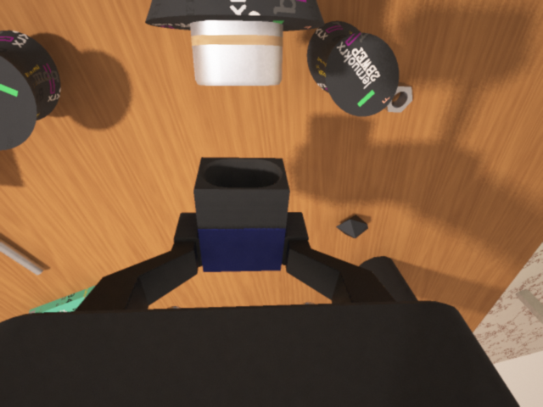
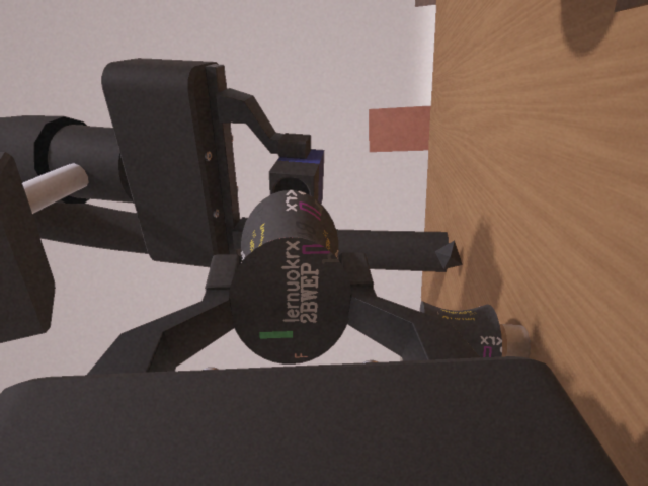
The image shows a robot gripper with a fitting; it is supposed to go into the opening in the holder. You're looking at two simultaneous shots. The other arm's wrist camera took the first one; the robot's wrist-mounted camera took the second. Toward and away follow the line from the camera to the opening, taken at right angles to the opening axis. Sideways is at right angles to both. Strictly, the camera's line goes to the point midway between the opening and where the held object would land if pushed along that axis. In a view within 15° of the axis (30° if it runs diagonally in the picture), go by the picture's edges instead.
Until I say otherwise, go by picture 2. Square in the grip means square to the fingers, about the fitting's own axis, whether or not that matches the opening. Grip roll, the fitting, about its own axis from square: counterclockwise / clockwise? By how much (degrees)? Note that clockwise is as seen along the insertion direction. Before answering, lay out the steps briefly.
Across its tip, its midline runs from [270, 231] to [309, 231]
Square in the fingers, that would run from [270, 231] to [309, 231]
So it's rolled about 0°
=> 0 degrees
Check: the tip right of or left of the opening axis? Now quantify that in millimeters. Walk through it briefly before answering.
Tip at [290, 231], opening at [291, 203]
Gap along the axis ≈ 28.9 mm
Pushed straight in, it lands at [302, 202]
Its miss has a component of 9.2 px right
Scale that way ≈ 1.99 px/mm
Offset = 9.2 / 1.99 = 4.6 mm
=> Right, 4.6 mm
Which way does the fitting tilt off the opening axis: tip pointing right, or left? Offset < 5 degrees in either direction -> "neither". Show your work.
Tip at [290, 231]
30 mm back along its center line: [290, 271]
If it were straight, that would be at [273, 273]
The difference has a component of 15.4 px right
At about 2.77 px/mm, that's 15.4 / 2.77 = 5.6 mm
Its rear end leans asin(5.6 / 30) = 11° that way, so its tip points left
=> Left
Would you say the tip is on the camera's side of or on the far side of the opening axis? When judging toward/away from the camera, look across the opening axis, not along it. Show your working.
Picture 2: tip at [290, 231], opening at [291, 203]
Picture 1: tip at [239, 84], opening at [242, 172]
Let g be the gap along the axis, d the offset away from picture 2's camera, and s the offset to the right in picture 2
s ≈ 4.6 mm
In picture 2 it looks 11.3 mm out along the axis: 0.48 g + 0.88 d - 0.02 s = 11.3
In picture 1 it looks 27.5 mm out along the axis: 0.86 g - 0.19 d + 0.48 s = 27.5
Solving: g = 28.8 mm, d = -2.8 mm
=> Camera's side
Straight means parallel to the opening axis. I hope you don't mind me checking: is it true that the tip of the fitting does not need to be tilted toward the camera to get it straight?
No
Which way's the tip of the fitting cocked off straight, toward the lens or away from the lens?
Away
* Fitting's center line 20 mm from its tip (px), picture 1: [236, 9]
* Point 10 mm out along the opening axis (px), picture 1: [242, 146]
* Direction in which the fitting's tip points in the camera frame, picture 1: [0.00, 0.91, 0.41]
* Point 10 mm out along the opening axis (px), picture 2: [287, 212]
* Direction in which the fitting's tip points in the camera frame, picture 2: [-0.08, -0.50, 0.86]
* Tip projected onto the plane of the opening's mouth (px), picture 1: [239, 164]
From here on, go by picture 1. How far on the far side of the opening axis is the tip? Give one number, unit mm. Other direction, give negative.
5.3
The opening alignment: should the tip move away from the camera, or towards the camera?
Towards
